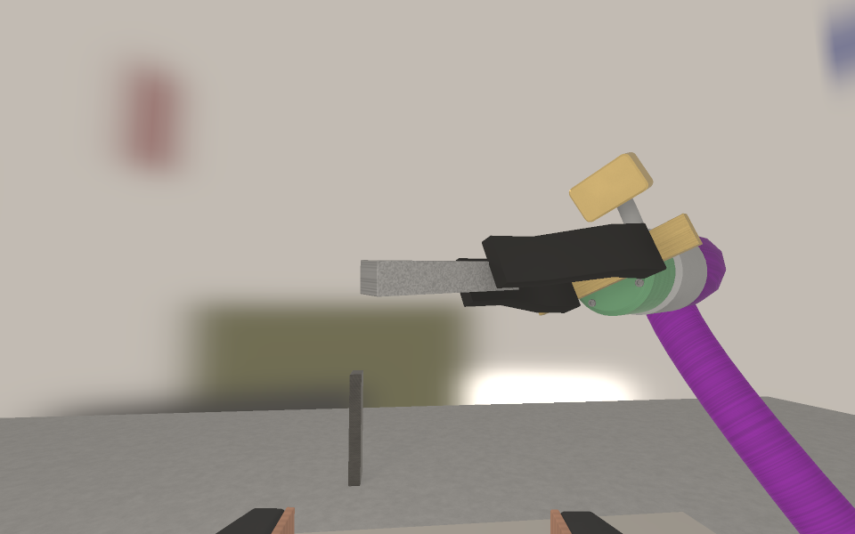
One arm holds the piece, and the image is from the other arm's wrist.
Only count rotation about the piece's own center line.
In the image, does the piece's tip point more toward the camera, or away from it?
toward

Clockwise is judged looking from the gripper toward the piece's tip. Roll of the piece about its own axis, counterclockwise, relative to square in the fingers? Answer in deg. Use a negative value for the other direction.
26

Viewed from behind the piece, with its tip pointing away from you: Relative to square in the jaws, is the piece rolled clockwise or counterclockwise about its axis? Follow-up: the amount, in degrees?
counterclockwise, 26°

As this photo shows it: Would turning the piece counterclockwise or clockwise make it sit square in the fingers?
counterclockwise
